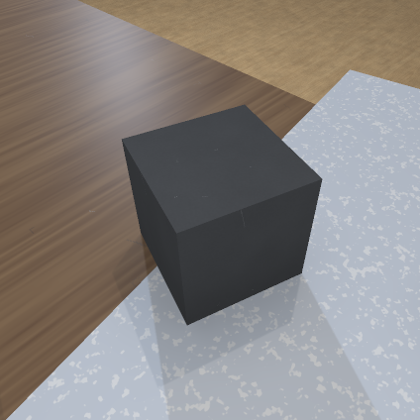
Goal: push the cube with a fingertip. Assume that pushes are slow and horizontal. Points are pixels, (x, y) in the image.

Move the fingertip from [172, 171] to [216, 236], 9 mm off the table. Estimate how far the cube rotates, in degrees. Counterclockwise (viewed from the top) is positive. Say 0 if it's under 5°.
0
